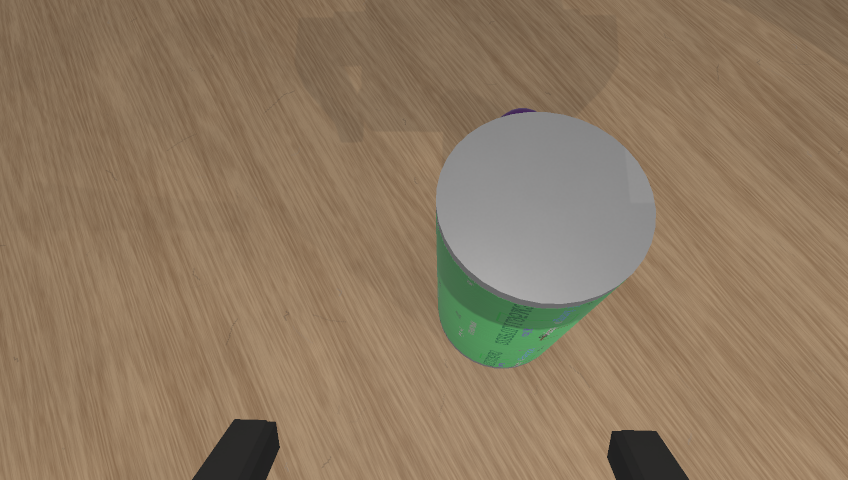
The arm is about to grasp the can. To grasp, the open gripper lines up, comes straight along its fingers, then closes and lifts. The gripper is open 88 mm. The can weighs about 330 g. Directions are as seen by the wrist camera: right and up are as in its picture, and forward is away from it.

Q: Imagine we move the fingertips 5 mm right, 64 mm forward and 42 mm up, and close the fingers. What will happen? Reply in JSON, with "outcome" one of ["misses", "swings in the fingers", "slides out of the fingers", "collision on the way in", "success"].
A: {"outcome": "collision on the way in"}

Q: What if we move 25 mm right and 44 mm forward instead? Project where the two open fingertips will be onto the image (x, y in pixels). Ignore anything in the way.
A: (384, 383) and (630, 389)

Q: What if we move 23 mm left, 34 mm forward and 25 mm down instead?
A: (242, 464) and (498, 472)

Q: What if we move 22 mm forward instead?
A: (300, 405) and (580, 412)

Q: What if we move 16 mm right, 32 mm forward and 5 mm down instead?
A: (355, 408) and (619, 415)
